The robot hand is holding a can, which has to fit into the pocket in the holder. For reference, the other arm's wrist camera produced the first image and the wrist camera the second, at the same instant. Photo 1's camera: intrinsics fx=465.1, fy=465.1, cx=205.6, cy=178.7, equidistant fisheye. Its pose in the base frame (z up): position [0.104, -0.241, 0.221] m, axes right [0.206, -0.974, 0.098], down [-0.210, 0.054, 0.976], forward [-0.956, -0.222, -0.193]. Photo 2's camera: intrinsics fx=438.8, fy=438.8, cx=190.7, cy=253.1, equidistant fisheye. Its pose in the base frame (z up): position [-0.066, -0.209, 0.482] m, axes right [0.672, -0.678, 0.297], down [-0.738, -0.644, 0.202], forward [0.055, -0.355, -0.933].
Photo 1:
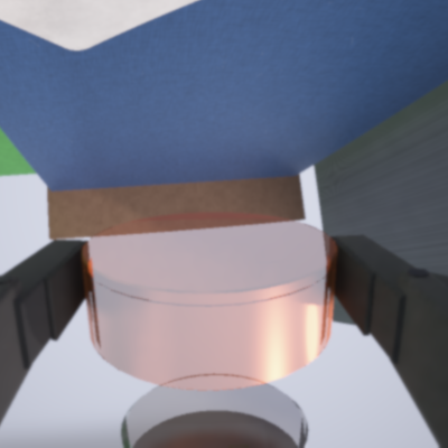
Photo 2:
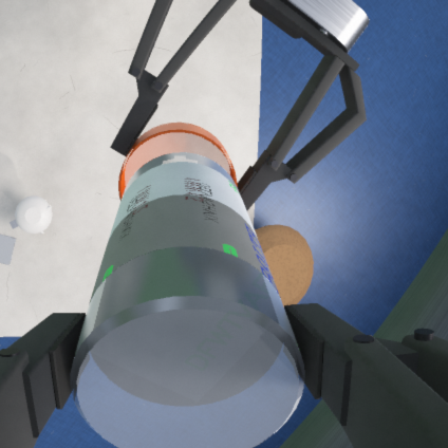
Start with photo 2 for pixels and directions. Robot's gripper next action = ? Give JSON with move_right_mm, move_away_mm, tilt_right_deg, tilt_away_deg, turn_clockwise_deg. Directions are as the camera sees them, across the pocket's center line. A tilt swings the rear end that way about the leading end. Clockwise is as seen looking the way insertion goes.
{"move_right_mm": -1.6, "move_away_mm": 0.8, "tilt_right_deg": 0, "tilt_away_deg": 0, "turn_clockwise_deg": 0}
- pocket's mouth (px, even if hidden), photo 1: (210, 322)
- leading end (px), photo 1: (214, 420)
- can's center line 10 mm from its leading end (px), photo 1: (214, 442)
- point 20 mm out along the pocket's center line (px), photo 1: (211, 378)
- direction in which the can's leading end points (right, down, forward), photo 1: [-0.02, -0.99, -0.17]
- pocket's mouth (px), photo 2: (177, 188)
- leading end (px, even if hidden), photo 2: (181, 209)
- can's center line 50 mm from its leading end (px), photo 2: (182, 255)
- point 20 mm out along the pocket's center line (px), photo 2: (177, 200)
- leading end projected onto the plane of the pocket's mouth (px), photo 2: (180, 186)
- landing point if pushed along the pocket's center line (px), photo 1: (213, 324)
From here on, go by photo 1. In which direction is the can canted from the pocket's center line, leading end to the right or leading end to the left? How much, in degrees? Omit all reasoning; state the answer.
0°
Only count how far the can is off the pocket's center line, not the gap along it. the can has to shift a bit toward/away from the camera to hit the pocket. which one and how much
away, 1.6 mm
